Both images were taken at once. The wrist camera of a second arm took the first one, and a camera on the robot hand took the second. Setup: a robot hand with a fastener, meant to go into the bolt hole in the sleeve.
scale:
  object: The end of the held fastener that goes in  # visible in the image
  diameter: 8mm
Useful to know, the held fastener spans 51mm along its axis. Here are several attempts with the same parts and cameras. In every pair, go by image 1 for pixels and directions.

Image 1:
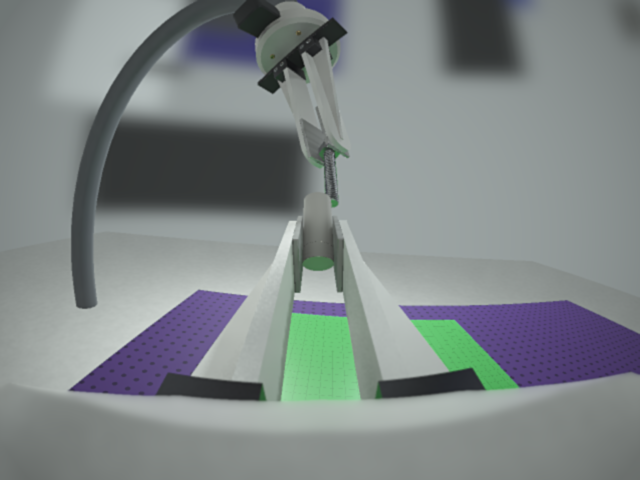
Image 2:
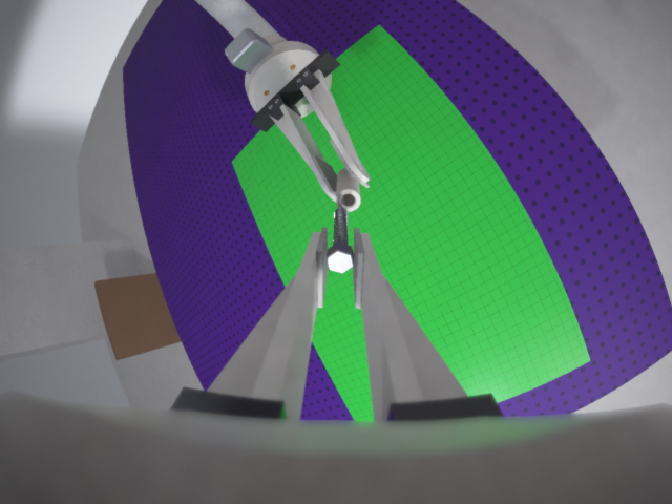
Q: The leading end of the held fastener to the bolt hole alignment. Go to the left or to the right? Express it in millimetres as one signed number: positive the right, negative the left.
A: -8.1
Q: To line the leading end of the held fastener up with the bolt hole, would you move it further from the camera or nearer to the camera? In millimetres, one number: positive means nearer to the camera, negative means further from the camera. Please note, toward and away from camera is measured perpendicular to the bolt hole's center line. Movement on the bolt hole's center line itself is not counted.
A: 3.2
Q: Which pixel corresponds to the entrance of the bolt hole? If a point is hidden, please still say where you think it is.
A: [317, 200]
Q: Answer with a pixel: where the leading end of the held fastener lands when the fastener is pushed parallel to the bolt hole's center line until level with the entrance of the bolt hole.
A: [332, 203]

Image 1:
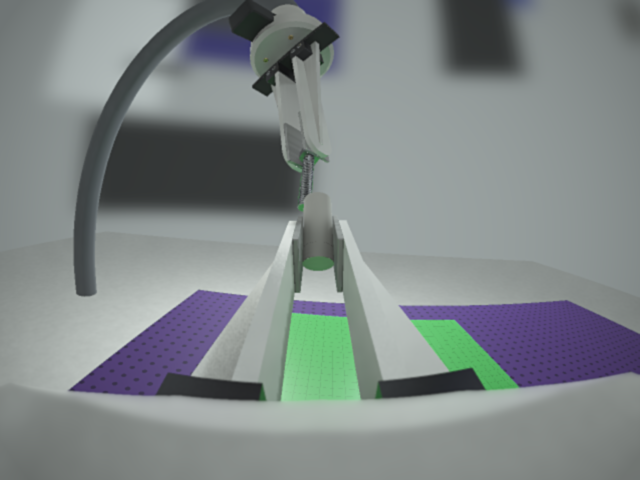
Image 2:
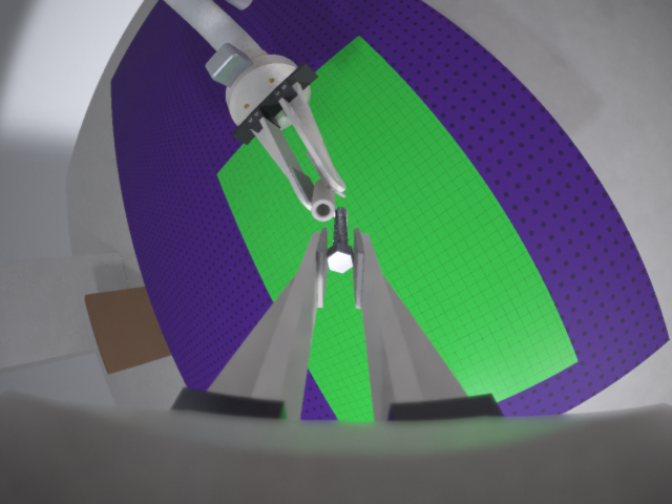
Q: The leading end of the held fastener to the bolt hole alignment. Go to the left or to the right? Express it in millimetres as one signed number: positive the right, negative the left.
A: 7.6
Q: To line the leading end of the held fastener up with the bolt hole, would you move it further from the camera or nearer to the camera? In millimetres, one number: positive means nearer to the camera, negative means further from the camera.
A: 8.0
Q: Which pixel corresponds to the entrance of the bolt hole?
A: [317, 200]
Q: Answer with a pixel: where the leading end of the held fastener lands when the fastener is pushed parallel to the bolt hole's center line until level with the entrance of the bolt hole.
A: [304, 209]

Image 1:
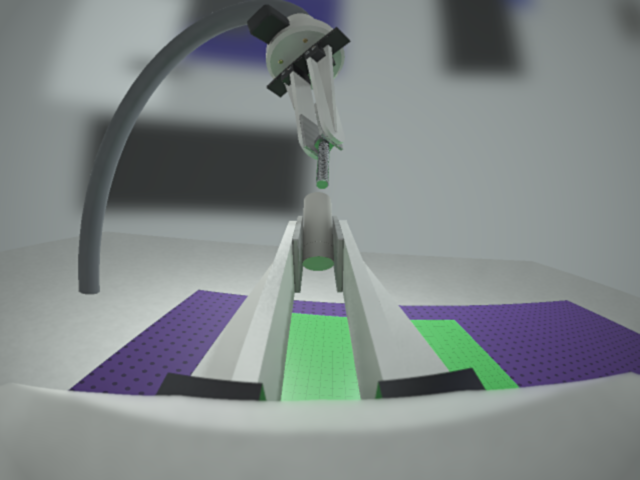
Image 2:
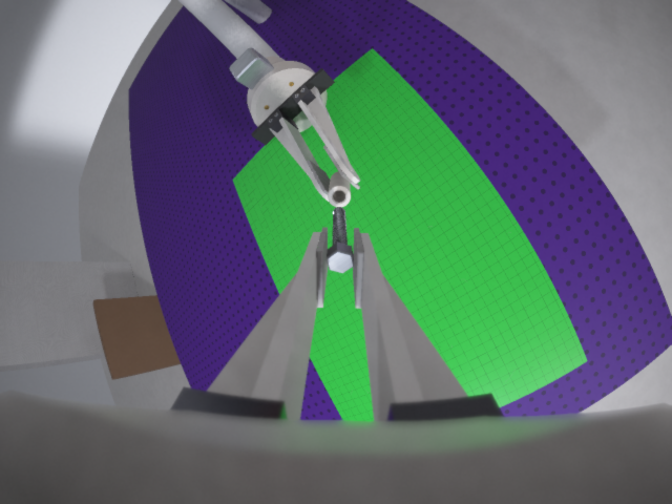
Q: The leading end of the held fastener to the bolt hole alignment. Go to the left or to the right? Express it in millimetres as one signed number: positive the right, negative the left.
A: -2.9
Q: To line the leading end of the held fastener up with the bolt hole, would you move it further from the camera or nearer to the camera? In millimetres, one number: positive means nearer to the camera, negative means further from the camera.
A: 3.6
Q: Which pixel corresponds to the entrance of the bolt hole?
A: [317, 200]
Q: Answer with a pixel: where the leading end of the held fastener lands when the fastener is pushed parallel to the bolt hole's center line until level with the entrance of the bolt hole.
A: [322, 204]

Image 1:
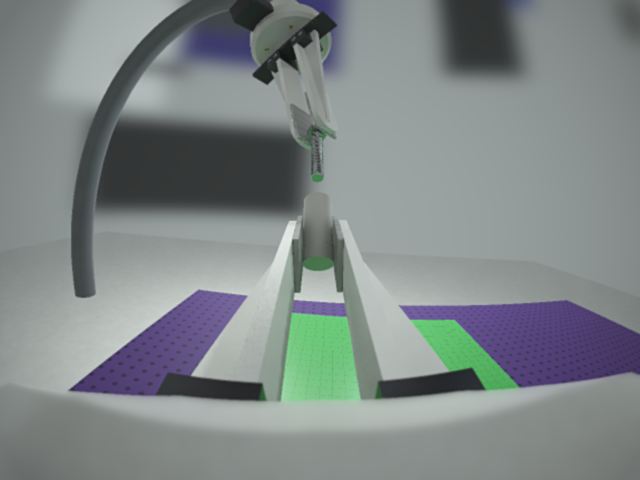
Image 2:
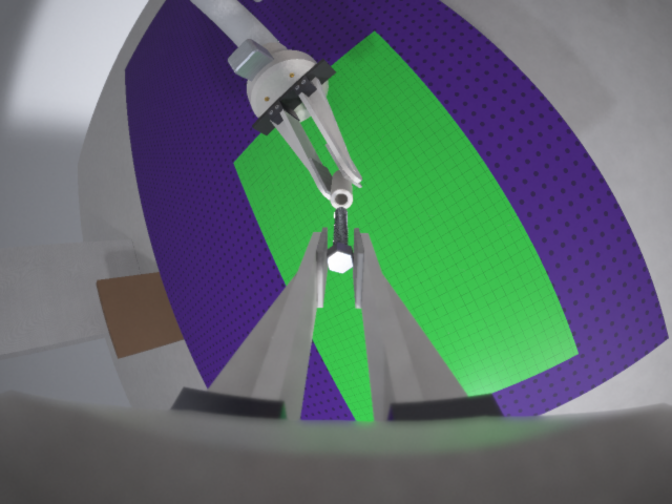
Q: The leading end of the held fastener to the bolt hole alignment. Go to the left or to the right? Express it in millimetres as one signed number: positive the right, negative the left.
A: 0.0
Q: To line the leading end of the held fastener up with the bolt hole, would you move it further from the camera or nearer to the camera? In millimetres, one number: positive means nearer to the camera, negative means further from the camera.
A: 0.0
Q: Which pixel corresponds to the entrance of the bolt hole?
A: [317, 200]
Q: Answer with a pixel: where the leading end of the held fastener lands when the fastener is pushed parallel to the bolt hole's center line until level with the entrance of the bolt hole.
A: [317, 200]

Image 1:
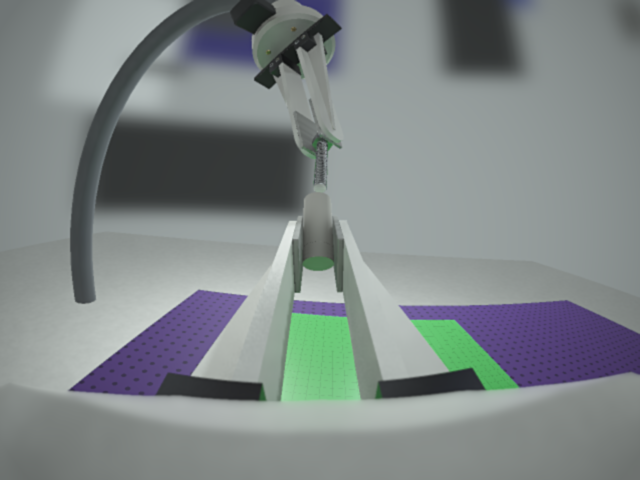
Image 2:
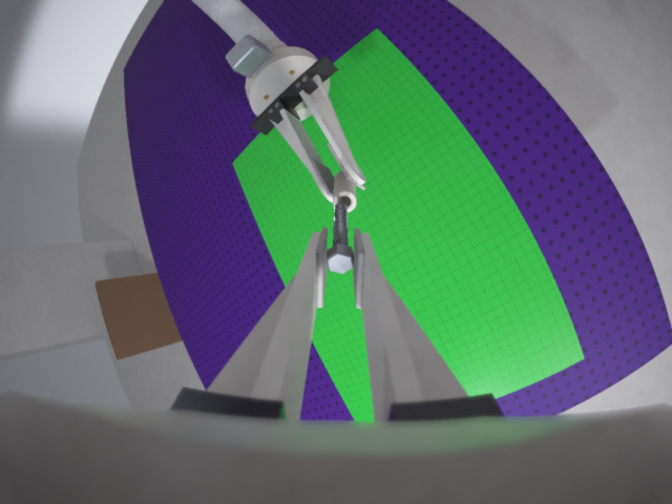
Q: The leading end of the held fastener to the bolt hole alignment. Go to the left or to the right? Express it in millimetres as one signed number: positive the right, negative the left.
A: -1.5
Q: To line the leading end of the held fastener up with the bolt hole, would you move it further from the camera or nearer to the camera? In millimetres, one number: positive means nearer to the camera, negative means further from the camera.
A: -1.6
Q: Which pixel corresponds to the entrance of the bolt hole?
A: [317, 200]
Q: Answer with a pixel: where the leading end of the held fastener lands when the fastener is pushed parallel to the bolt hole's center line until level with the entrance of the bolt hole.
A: [320, 198]
